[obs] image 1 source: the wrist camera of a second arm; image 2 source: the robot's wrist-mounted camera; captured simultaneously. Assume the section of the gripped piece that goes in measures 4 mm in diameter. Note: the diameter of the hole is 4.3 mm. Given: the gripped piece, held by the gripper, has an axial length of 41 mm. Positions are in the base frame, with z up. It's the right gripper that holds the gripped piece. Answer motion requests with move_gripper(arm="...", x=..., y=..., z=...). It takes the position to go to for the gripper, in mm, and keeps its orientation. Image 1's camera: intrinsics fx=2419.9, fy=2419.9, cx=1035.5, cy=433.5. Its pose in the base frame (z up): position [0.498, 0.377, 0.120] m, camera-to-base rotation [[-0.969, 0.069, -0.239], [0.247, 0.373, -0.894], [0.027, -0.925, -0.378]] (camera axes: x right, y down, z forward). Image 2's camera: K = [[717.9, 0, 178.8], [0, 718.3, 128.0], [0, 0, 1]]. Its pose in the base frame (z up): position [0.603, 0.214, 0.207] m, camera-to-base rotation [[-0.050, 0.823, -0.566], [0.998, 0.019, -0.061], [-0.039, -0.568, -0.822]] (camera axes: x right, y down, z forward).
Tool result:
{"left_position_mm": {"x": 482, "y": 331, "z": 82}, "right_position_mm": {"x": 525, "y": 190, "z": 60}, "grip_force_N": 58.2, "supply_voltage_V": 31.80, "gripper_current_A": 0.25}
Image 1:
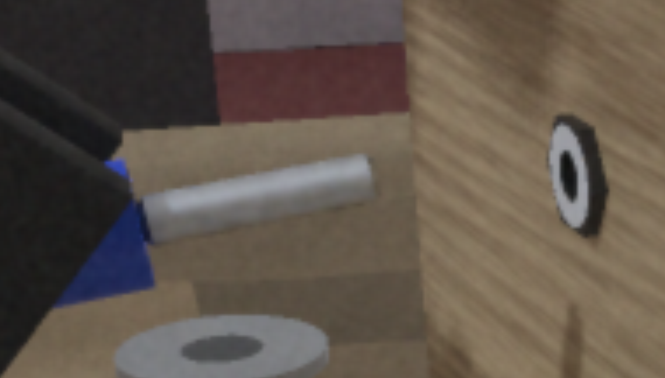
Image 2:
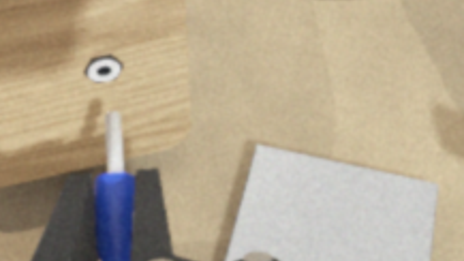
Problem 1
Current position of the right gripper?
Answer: {"x": 525, "y": 190, "z": 60}
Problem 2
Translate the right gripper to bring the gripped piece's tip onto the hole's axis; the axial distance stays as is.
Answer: move_gripper(arm="right", x=525, y=190, z=58)
